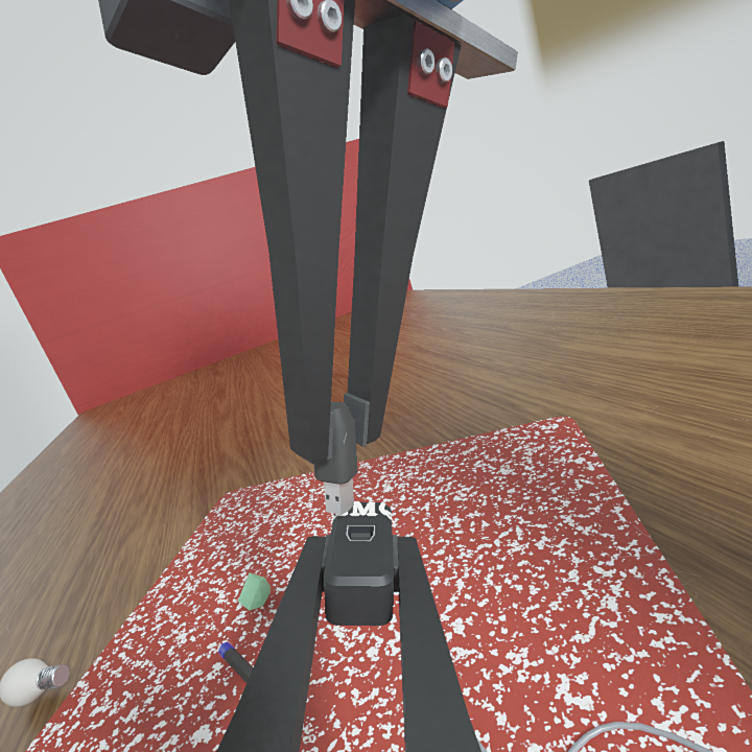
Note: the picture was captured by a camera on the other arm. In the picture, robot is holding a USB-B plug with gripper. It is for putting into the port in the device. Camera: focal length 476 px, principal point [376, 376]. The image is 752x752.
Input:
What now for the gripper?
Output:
Swing the USB-B plug's rear end 2.1° right and 3.0° to the near side, pivoting on its tip. Twist it 22.7° counterclockwise, as seen from its rear end. Shift the USB-B plug 7.1 mm right and 3.5 mm to the near side. Then push it straight in.
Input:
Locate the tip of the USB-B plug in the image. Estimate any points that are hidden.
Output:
[338, 508]
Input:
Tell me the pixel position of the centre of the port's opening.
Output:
[360, 533]
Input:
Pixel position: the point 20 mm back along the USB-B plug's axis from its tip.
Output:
[335, 452]
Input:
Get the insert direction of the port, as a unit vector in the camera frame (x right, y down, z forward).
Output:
[0.00, 0.96, 0.29]
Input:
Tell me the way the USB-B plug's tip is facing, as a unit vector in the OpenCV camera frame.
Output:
[0.04, 0.97, 0.24]
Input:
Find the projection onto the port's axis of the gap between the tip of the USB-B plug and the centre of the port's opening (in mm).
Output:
7.4
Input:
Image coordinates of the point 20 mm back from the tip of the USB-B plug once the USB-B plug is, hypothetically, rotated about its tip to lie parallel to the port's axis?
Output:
[337, 454]
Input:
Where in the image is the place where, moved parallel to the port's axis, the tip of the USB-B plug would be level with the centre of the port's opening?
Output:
[339, 527]
